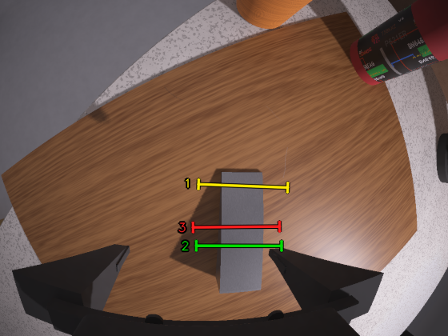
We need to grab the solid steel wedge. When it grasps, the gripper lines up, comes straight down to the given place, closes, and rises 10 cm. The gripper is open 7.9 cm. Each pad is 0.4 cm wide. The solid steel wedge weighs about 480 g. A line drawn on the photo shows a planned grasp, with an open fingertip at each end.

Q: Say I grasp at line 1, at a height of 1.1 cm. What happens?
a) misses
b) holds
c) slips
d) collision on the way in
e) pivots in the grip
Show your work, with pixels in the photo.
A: Open fingertips: (198, 184) and (287, 187)
Way in: clear.
Between the pads: nothing. They close 0.4 cm short of it.
Answer: a
